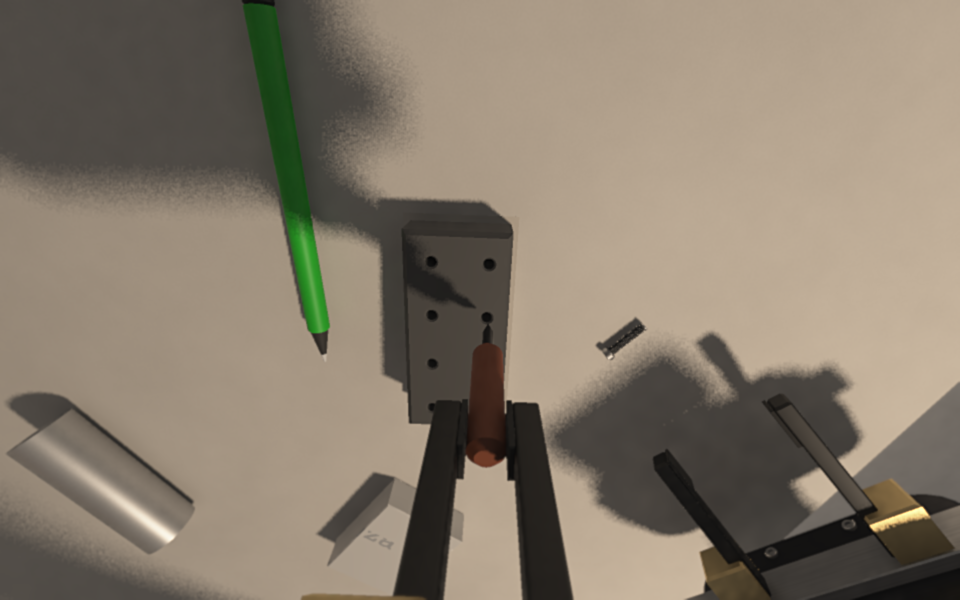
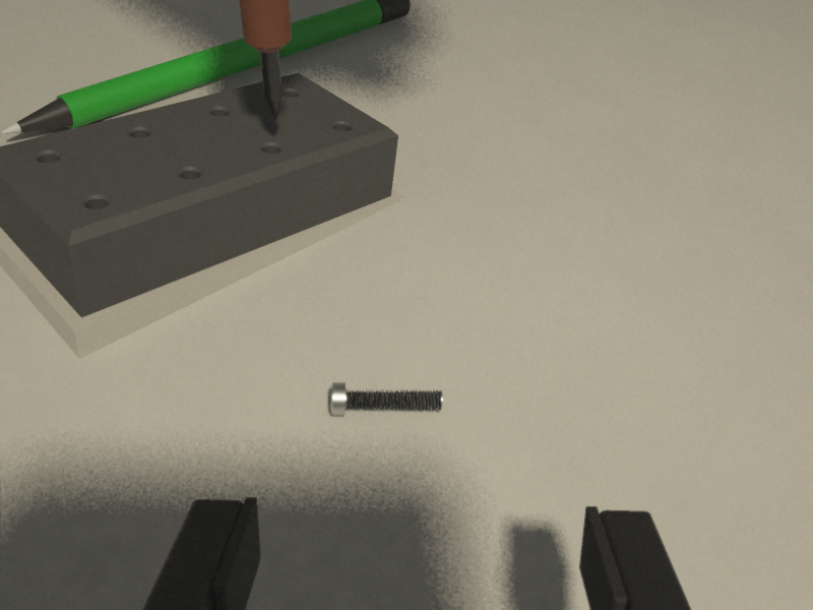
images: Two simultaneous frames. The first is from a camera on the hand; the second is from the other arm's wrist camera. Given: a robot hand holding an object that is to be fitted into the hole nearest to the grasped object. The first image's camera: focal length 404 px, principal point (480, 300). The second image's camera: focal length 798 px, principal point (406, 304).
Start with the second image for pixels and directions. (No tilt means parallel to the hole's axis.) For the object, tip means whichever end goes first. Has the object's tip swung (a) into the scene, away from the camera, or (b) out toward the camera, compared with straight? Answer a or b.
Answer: a
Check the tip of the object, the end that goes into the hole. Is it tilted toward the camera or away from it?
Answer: Away from it
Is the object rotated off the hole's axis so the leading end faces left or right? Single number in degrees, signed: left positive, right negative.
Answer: -5
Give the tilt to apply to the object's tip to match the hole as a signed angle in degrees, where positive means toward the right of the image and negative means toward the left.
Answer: -5°
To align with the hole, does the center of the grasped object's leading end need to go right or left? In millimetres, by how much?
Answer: Left, 0.8 mm
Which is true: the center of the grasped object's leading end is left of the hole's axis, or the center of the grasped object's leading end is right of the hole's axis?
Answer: Right
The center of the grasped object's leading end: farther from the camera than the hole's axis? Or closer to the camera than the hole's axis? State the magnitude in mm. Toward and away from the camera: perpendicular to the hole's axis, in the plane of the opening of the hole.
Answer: Closer, 0.2 mm
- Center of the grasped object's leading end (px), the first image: (488, 324)
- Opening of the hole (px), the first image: (486, 317)
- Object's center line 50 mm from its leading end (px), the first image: (486, 430)
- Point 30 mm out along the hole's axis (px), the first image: (485, 357)
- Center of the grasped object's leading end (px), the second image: (275, 118)
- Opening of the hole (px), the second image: (271, 147)
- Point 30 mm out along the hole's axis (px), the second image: (272, 14)
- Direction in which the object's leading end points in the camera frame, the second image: [-0.03, 0.72, 0.70]
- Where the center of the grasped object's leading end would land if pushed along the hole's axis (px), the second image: (275, 148)
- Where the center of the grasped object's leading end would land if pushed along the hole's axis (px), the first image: (488, 316)
